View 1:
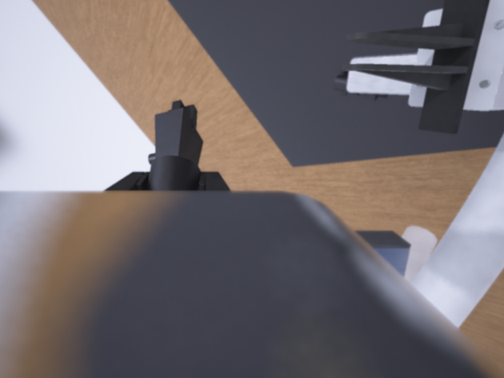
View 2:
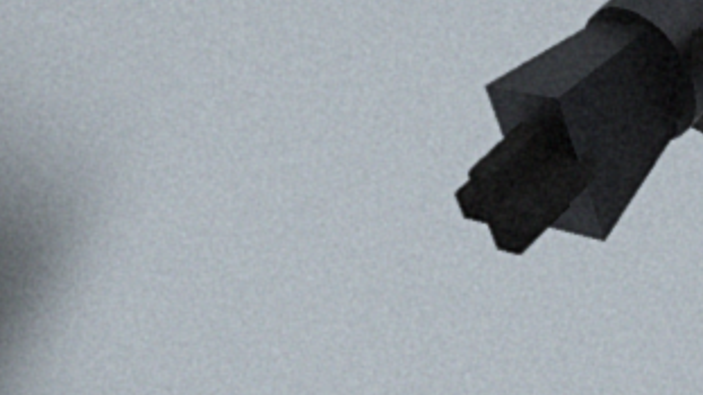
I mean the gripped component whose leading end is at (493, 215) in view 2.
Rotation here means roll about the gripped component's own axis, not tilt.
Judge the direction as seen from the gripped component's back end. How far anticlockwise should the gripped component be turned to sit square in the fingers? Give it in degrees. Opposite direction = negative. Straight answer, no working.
-20

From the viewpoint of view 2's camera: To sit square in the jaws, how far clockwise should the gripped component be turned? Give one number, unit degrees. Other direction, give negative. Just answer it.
-20
